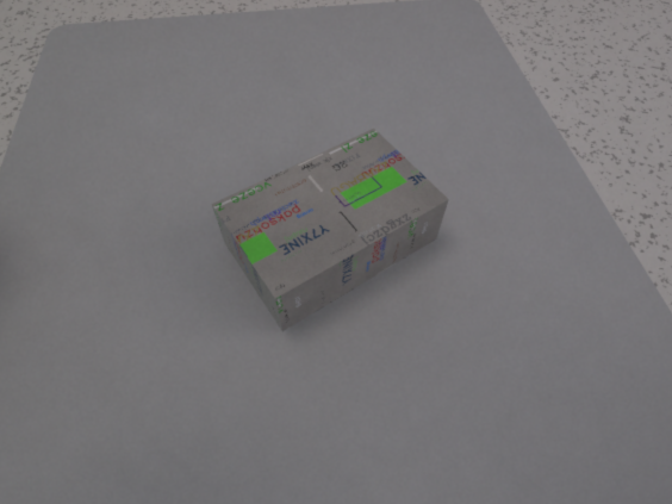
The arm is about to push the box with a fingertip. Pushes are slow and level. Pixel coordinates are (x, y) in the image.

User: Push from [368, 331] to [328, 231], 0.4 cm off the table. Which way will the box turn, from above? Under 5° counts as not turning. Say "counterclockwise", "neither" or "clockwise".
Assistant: neither
